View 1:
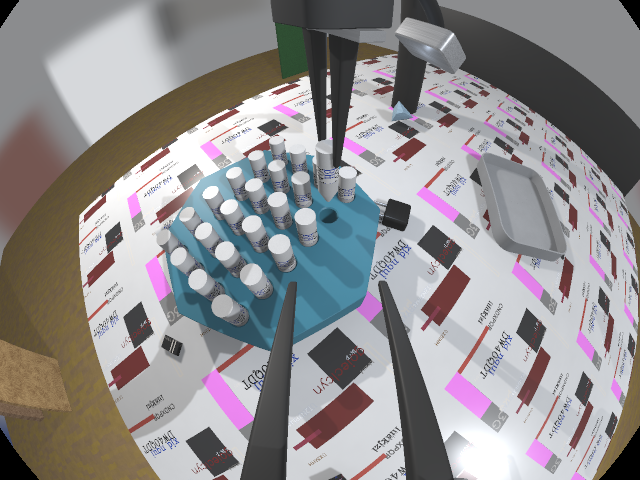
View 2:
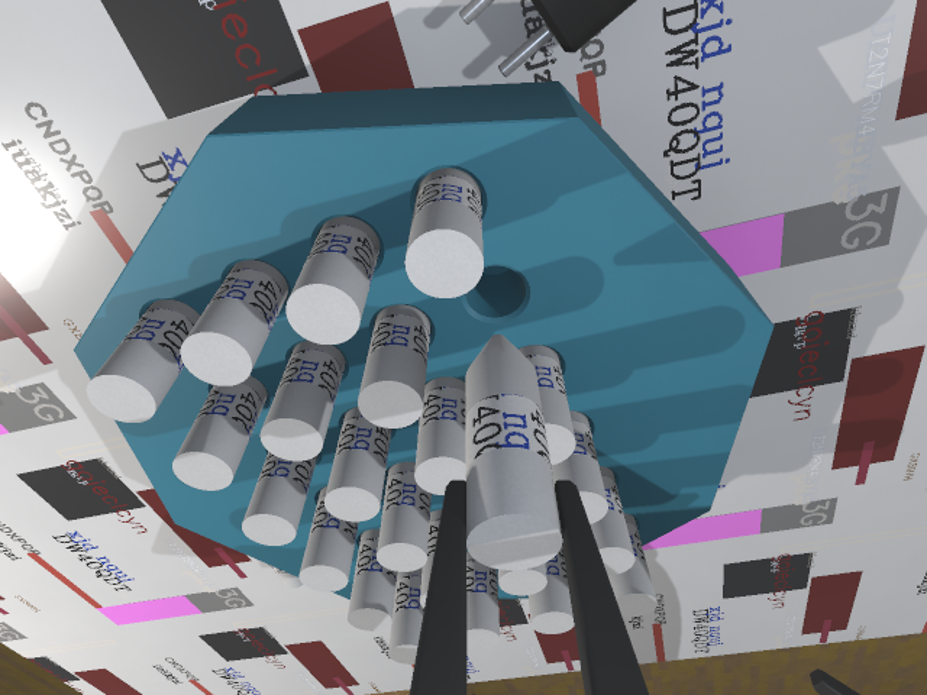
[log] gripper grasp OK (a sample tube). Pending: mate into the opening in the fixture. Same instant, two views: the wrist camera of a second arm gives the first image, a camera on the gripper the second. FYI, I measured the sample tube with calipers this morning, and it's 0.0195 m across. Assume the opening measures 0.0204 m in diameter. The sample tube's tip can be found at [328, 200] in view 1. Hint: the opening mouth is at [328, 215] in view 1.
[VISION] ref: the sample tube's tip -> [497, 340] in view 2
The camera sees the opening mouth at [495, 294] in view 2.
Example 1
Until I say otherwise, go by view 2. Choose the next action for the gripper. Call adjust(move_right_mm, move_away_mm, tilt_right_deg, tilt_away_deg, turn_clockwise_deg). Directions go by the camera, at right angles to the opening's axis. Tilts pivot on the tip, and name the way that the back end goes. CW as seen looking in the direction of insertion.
adjust(0.3, 0.1, 0, 0, 0)
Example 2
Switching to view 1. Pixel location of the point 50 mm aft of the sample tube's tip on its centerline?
[327, 163]
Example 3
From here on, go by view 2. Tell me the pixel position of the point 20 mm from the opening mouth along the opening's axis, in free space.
[498, 329]
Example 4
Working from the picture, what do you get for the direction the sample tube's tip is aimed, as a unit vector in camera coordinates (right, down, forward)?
[0.00, -0.61, 0.79]
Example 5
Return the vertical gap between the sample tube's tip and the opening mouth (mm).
25.8 mm
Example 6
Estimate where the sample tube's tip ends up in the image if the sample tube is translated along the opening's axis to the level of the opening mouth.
[494, 294]
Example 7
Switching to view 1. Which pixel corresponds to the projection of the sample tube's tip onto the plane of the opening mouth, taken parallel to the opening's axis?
[328, 214]
